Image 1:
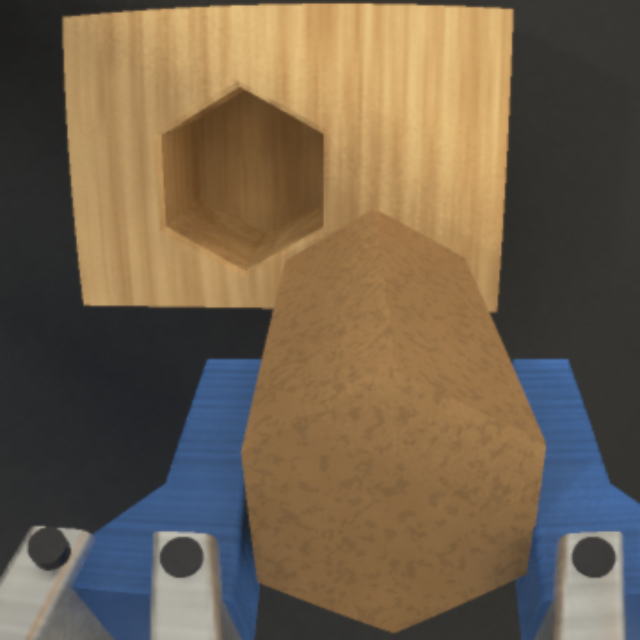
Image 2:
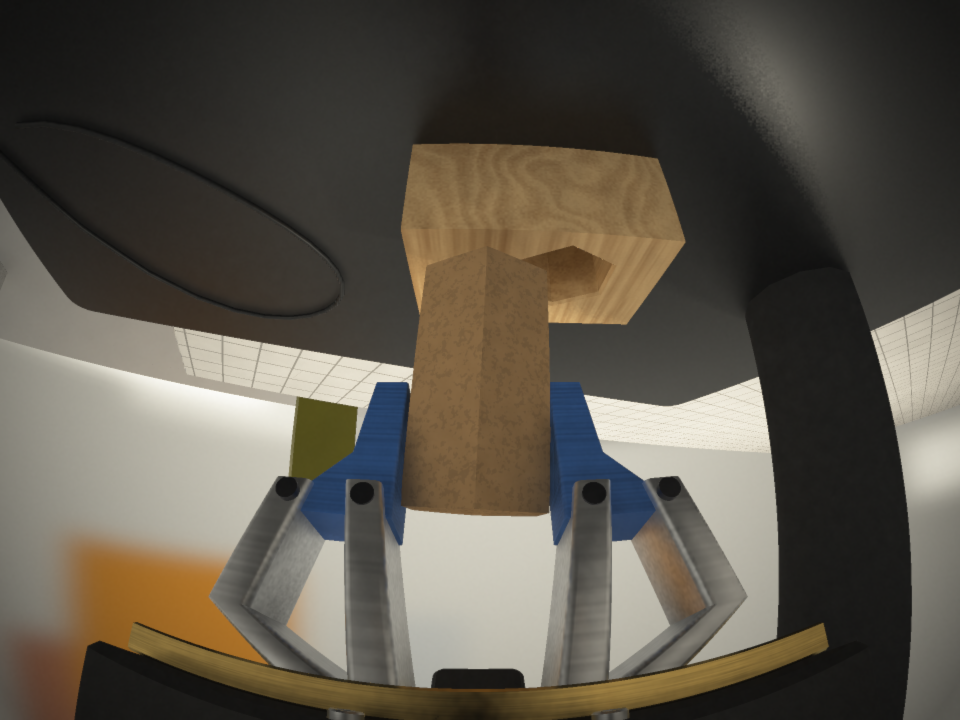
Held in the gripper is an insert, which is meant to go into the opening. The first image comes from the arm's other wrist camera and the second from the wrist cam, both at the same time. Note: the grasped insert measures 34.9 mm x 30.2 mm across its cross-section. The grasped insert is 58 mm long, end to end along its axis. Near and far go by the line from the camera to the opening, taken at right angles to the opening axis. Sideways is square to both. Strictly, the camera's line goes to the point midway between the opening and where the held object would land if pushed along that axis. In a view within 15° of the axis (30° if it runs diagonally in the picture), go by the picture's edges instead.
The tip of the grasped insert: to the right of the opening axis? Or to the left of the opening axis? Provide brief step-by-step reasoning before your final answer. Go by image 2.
Tip at (485, 286), opening at (561, 279)
Gap along the axis ≈ 14.8 mm
Pushed straight in, it lands at (485, 242)
Its miss has a component of 72.9 px left
Scale that way ≈ 3.27 px/mm
Offset = 72.9 / 3.27 = 22.3 mm
Answer: left
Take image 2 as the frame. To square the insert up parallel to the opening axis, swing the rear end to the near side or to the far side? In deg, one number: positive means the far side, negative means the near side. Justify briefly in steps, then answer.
If it were straight, the insert would be seen about 59° from end-on
It's seen about 57° from end-on
Its rear end leans 59 - 57 = 2° to the near side, so its tip points to the far side
Answer: 2
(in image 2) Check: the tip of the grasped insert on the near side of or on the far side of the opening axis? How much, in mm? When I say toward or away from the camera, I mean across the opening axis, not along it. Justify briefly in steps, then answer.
Image 2: tip at (485, 286), opening at (561, 279)
Image 1: tip at (375, 306), opening at (240, 181)
Let g be the gap along the axis, d the offset away from image 2's camera, and s the offset to the right in image 2
s ≈ -22.3 mm
In image 2 it looks -0.1 mm out along the axis: 0.85 g + 0.52 d + 0.05 s = -0.1
In image 1 it looks 31.3 mm across the axis (right is positive): -0.81 d - 0.58 s = 31.3
Solving: g = 15.1 mm, d = -22.7 mm
Answer: near side, 22.7 mm
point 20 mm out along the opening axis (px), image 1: (217, 205)
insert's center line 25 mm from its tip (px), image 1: (381, 373)
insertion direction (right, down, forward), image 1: [0.00, -0.35, 0.94]
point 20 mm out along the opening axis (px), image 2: (566, 334)
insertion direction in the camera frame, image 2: [0.00, -0.93, 0.37]
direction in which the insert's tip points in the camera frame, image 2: [0.05, -0.92, 0.40]
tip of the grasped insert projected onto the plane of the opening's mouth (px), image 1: (376, 280)
